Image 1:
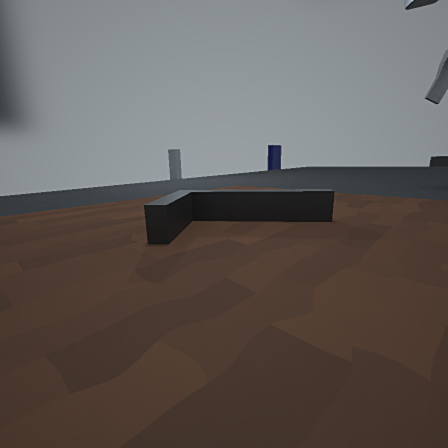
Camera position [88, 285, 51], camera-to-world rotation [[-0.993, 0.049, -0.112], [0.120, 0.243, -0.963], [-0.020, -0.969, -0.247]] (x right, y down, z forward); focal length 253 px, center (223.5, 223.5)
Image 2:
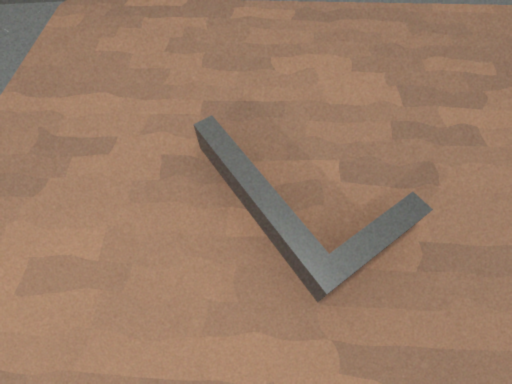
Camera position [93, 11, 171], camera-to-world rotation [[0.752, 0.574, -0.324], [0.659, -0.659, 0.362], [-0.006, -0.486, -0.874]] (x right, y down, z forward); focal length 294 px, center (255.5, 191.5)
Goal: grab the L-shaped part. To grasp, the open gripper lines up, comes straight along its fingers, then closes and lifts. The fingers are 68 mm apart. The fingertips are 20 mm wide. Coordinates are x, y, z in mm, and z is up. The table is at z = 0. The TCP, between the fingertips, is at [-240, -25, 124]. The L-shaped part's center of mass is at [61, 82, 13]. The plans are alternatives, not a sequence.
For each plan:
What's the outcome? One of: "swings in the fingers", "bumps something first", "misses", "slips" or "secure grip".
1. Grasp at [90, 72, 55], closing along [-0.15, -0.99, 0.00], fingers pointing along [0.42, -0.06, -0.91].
misses
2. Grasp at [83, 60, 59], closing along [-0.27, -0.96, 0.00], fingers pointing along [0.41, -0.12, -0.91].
misses
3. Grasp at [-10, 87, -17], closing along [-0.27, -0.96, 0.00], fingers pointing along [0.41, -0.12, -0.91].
bumps something first
